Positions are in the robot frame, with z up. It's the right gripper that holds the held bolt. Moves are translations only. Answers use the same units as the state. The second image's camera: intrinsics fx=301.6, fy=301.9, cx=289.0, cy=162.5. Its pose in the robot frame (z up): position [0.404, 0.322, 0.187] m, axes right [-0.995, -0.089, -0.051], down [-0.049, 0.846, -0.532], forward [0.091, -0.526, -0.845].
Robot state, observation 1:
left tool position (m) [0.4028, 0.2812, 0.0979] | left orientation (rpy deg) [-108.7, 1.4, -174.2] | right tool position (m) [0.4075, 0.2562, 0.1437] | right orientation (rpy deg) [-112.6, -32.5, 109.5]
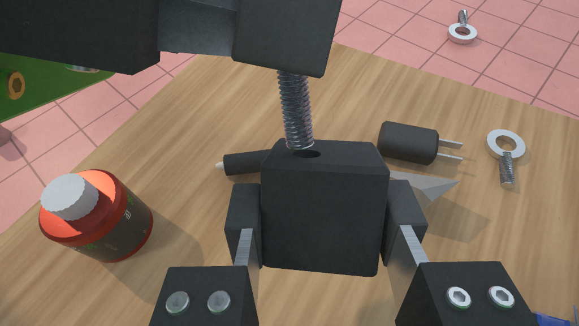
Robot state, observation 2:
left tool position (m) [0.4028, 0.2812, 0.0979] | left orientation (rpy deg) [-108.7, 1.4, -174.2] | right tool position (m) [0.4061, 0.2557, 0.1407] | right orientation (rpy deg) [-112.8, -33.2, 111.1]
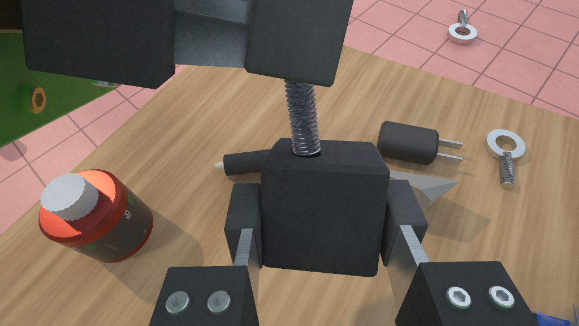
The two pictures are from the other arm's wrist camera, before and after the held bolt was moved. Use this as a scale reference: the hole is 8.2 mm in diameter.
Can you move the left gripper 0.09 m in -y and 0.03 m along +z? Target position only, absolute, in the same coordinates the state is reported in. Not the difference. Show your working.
Now at [0.4028, 0.2812, 0.0979]
Move by [0.0000, -0.0900, 0.0300]
x: 0.4028 + 0.0000 = 0.4028
y: 0.2812 - 0.0900 = 0.1912
z: 0.0979 + 0.0300 = 0.1279
So: [0.4028, 0.1912, 0.1279]

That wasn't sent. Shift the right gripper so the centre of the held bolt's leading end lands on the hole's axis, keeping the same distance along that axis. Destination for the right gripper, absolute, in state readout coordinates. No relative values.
[0.4061, 0.2557, 0.1407]

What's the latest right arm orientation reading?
[-112.8, -33.2, 111.1]
